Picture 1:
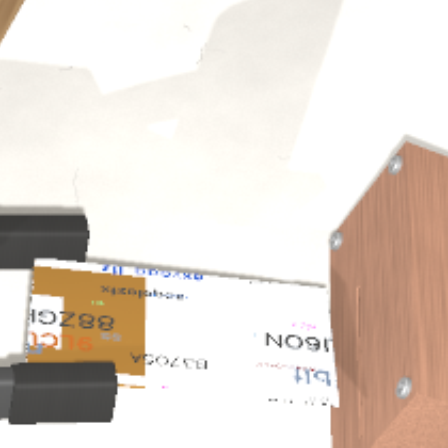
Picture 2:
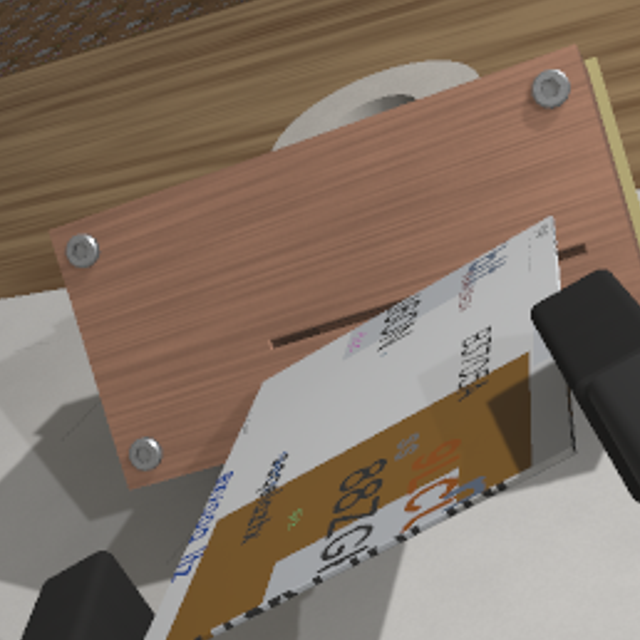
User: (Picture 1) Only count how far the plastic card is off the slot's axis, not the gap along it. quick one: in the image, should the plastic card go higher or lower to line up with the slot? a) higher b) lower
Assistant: b
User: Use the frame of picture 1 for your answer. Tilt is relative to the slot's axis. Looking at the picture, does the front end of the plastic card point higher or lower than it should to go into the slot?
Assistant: higher
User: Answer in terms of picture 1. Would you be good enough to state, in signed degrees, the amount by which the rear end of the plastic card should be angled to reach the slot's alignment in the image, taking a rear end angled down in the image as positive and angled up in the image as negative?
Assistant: -12.1°
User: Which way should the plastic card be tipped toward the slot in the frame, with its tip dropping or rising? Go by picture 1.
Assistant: dropping
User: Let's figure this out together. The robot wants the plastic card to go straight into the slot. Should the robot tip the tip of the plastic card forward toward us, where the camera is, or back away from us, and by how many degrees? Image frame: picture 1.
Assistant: Back away from us, 11.5 degrees.
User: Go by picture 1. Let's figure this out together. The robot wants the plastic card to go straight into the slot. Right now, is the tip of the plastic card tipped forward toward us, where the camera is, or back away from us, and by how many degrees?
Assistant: Forward toward us, 11.5 degrees.
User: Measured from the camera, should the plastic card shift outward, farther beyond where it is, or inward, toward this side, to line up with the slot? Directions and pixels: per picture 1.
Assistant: Inward
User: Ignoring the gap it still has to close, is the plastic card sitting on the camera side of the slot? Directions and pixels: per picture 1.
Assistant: No
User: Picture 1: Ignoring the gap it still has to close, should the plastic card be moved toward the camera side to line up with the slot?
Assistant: Yes
